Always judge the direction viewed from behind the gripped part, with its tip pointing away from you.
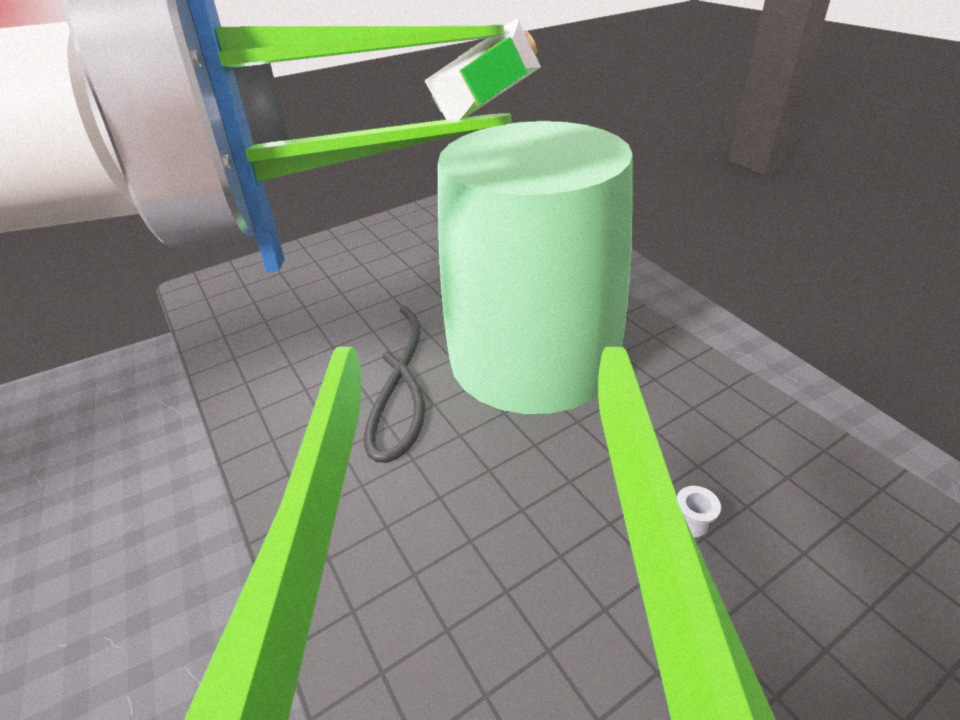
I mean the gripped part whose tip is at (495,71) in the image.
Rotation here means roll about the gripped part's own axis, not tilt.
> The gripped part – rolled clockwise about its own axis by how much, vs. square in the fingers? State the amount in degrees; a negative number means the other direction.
24.4
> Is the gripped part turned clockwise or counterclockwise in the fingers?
clockwise
